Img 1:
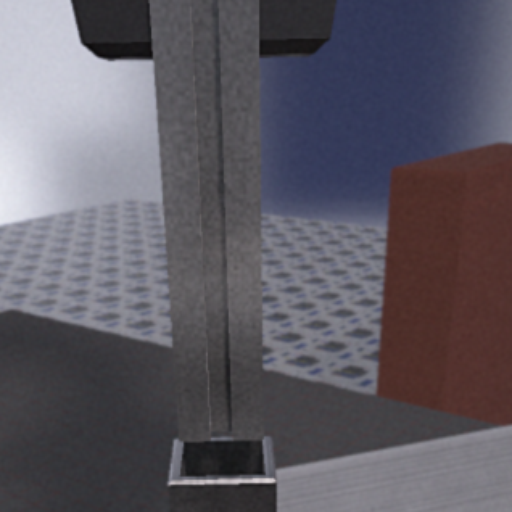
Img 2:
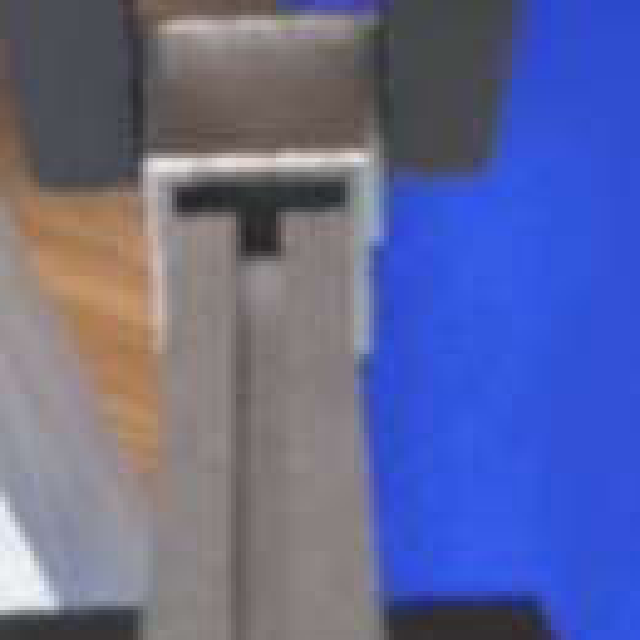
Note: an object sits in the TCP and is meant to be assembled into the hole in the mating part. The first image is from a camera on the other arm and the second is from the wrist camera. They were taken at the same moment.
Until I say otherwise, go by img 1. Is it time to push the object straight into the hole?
Yes. It's lined up and straight, so guide it straight in.
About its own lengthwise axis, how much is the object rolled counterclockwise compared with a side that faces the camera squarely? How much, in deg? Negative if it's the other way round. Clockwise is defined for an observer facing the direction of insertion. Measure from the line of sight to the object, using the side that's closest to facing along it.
-1
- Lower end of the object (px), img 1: [221, 424]
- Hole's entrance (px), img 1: [222, 457]
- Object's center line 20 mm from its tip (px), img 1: [215, 257]
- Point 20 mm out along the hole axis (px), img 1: [217, 298]
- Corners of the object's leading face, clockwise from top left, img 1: [183, 409], [260, 407], [263, 439], [179, 442]
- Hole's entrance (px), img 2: [261, 262]
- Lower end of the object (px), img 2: [261, 293]
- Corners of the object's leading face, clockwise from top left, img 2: [171, 216], [345, 209], [348, 367], [180, 373]
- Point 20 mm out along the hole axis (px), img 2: [261, 412]
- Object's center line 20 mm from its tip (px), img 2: [263, 450]
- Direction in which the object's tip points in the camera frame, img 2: [0.01, -0.50, 0.87]
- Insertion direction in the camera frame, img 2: [0.01, -0.50, 0.86]
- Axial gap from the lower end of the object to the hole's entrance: 4.5 mm
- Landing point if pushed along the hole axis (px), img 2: [261, 262]
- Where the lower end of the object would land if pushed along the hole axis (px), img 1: [222, 457]
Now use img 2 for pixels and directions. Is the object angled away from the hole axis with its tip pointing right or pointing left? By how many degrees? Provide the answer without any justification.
0°
